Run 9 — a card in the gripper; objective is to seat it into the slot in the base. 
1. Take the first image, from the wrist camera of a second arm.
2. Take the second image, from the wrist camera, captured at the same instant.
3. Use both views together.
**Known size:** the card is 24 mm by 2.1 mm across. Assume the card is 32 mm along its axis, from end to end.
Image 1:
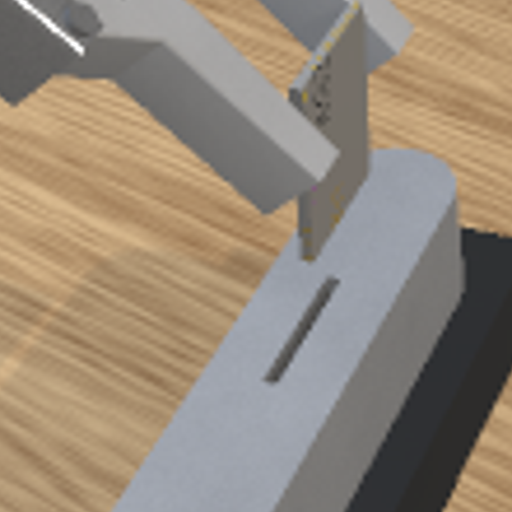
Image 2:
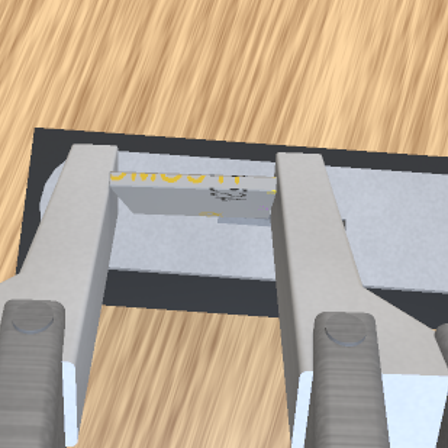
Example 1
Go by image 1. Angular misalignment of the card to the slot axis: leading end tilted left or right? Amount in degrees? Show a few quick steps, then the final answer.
Leading end at (336, 215)
30 mm back along its center line: (327, 54)
If it were straight, that would be at (317, 59)
The difference has a component of 11.2 px right
At about 6.86 px/mm, that's 11.2 / 6.86 = 1.6 mm
Its tail end leans asin(1.6 / 30) = 3° that way, so its leading end points left
Final answer: left, 3°
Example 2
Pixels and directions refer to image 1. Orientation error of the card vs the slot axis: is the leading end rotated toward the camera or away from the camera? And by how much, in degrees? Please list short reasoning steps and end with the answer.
If it were straight, the card would be seen about 50° from end-on
It's seen about 52° from end-on
Its tail end leans 52 - 50 = 2° away from the camera, so its leading end points toward the camera
Final answer: toward, 2°
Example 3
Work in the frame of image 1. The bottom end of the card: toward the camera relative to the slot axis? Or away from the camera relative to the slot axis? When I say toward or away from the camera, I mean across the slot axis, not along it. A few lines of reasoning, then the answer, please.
Leading end at (336, 215), slot at (302, 329)
Gap along the axis ≈ 10.1 mm
Pushed straight in, it lands at (342, 264)
Its miss has a component of 58.6 px away from the camera
Scale that way ≈ 4.31 px/mm
Offset = 58.6 / 4.31 = 13.6 mm
Final answer: away
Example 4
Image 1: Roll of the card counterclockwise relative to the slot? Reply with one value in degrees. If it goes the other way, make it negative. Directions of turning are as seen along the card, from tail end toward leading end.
2
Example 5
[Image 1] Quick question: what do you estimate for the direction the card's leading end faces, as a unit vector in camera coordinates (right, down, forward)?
[0.00, 0.80, 0.61]
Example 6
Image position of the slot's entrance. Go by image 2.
(281, 221)
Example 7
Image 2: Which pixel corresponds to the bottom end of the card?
(200, 210)
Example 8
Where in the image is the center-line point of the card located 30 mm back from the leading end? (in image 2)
(193, 183)
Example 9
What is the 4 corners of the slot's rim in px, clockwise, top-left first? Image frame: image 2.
(218, 210), (346, 219), (345, 232), (217, 222)
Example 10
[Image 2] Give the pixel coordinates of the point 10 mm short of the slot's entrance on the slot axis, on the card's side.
(287, 216)
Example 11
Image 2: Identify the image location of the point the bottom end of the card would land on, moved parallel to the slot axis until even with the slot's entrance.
(200, 215)
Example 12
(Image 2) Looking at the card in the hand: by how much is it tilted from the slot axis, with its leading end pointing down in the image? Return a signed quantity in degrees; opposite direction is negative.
2
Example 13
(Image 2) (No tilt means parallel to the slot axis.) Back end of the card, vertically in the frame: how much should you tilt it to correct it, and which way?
2°, down
